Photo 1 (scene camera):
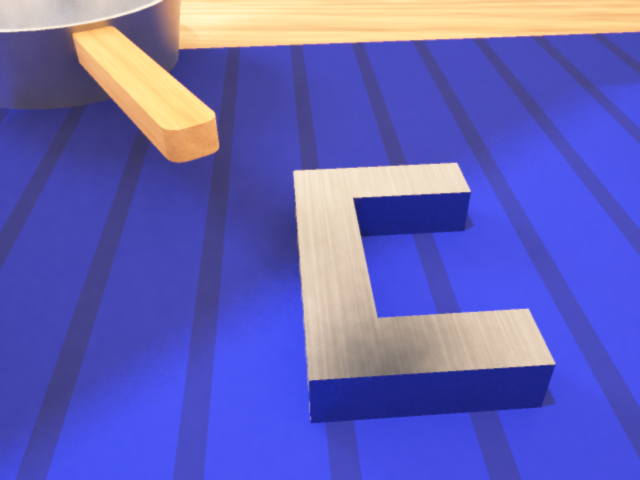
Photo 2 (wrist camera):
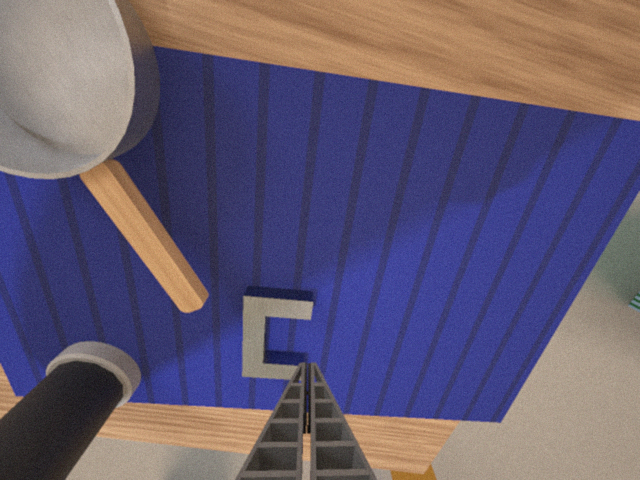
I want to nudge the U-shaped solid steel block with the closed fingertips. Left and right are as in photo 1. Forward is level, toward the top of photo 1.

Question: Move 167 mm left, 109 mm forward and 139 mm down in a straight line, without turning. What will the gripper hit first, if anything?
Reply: The pan
